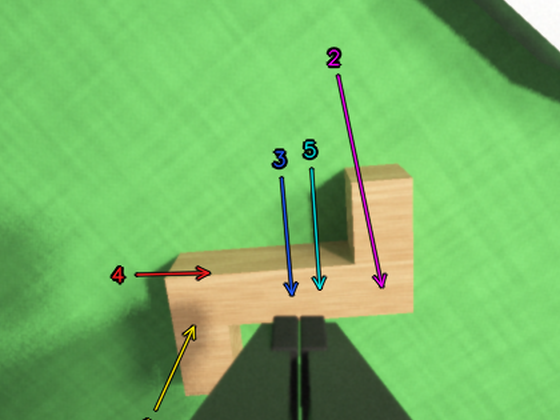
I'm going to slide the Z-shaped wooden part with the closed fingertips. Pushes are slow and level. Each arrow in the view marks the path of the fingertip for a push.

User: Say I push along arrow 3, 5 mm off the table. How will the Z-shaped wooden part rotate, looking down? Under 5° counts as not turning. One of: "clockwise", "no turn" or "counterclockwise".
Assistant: no turn
